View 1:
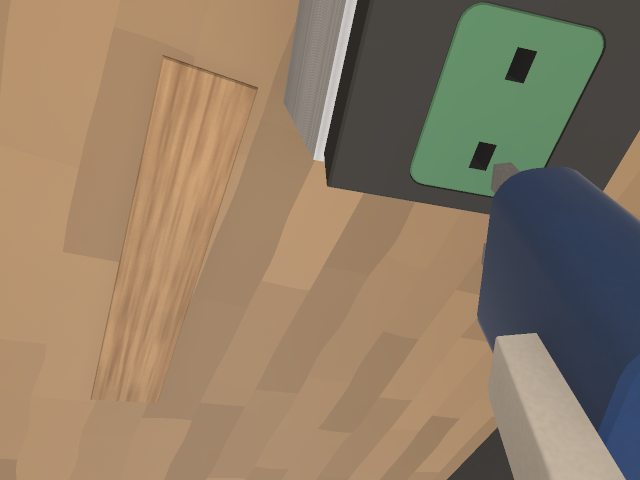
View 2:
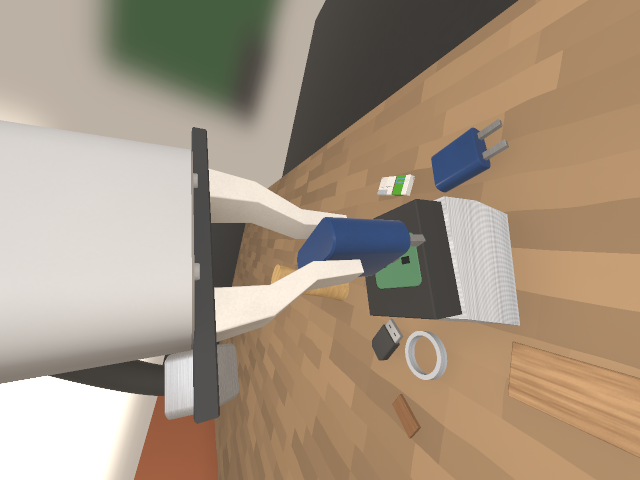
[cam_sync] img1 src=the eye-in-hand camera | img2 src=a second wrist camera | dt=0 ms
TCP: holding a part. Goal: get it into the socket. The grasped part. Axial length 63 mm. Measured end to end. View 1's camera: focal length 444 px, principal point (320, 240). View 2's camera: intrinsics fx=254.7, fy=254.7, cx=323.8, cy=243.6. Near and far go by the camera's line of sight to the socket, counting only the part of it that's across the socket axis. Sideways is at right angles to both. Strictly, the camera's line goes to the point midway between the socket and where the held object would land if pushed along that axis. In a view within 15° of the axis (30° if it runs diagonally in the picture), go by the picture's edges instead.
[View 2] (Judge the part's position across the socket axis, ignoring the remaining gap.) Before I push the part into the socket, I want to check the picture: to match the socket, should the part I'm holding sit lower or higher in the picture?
lower

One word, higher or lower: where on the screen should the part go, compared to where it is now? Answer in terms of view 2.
lower

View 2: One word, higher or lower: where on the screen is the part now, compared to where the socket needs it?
higher

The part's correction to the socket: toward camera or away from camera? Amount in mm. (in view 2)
Away from camera, 21.6 mm.

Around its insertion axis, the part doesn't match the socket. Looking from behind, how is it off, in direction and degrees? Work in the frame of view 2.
Counter-clockwise by 17°

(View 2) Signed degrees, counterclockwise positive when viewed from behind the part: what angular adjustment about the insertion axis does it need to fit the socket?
-17

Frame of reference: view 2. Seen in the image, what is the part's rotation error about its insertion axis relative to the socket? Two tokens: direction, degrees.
anticlockwise 17
